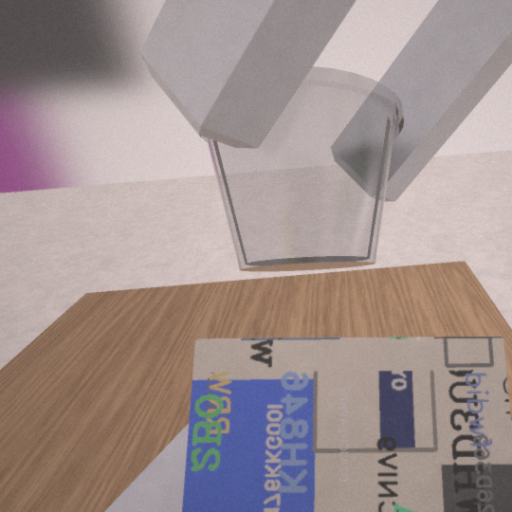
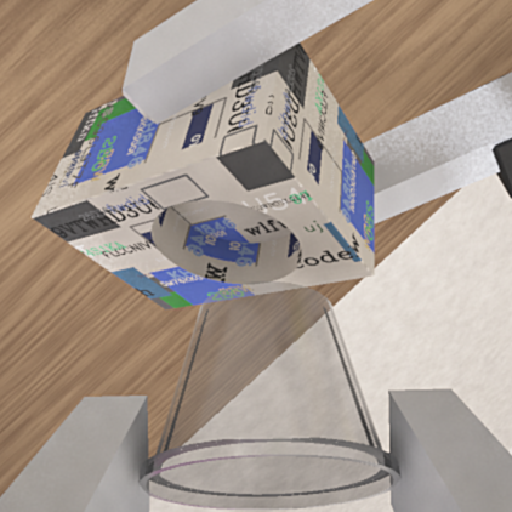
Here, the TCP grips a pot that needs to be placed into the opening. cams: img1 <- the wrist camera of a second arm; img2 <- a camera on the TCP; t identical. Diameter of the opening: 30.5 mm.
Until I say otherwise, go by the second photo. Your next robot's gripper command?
Tilt the pot's rear end 8° left and 3° to the far side, pivoting on its leading end. Shift the pot 9.9 mm left. Then guide it straight in.
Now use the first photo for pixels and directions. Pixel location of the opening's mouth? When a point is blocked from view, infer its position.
(341, 340)
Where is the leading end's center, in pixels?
(308, 267)
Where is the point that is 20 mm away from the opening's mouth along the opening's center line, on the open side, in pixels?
(341, 242)
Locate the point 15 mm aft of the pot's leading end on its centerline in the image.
(305, 187)
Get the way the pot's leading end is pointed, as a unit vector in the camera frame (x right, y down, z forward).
[0.06, 1.00, -0.08]
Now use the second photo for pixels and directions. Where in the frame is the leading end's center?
(266, 315)
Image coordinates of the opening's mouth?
(226, 247)
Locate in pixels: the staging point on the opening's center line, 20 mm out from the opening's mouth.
(205, 343)
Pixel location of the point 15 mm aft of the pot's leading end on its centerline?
(268, 400)
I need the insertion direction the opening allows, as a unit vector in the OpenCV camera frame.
[0.14, -0.77, 0.62]
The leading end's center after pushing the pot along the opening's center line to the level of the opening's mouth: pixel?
(274, 254)
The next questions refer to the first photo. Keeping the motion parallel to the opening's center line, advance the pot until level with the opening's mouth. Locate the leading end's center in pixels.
(307, 339)
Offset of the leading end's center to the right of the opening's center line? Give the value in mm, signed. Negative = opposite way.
-6.3
